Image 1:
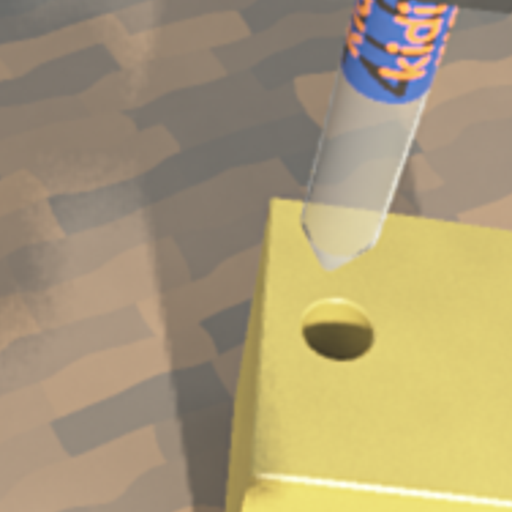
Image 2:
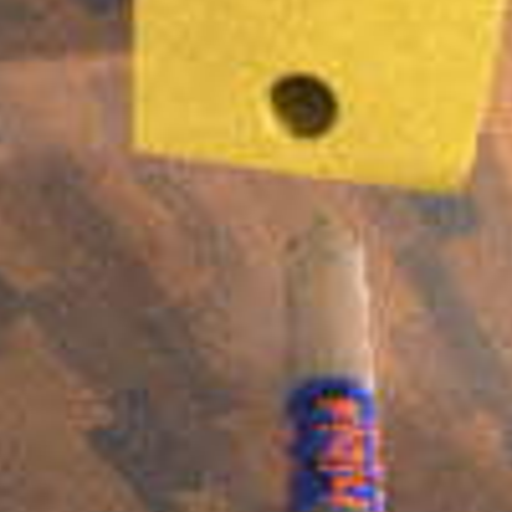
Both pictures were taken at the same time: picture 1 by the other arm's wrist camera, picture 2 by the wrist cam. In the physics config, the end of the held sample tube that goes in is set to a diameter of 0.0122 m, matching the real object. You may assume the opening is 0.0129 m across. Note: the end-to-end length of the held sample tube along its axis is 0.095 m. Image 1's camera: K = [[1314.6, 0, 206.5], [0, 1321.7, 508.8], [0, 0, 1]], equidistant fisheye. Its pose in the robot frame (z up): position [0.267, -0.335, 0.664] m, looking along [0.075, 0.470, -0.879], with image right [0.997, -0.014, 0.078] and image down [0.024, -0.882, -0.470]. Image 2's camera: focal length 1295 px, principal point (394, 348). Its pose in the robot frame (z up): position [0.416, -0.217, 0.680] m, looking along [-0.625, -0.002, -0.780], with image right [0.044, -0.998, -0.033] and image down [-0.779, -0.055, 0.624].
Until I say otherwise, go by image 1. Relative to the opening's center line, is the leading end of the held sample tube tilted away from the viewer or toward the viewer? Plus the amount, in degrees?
5° away
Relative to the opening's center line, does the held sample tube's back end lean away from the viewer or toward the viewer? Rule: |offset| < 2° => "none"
toward
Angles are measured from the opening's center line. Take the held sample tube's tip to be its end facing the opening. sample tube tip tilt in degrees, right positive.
-2
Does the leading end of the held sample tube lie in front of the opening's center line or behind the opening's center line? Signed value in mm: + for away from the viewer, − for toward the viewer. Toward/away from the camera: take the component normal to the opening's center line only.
-7.3
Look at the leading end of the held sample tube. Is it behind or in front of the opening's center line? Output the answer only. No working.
in front
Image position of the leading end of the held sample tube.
(328, 262)
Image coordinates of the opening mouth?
(338, 329)
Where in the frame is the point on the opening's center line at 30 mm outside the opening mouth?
(367, 219)
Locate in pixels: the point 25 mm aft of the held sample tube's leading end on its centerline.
(357, 167)
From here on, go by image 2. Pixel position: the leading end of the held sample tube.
(321, 220)
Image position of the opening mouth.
(299, 108)
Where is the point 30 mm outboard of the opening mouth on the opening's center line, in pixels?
(282, 200)
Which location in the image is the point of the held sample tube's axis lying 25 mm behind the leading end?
(325, 313)
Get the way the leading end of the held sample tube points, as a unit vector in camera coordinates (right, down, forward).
[-0.07, -0.62, 0.78]
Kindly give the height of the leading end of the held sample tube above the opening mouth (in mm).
25.9
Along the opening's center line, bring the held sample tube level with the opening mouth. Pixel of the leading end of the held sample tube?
(332, 141)
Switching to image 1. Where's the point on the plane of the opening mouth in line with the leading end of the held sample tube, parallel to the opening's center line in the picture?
(306, 355)
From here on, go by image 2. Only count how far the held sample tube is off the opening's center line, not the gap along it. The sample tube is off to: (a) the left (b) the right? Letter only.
b
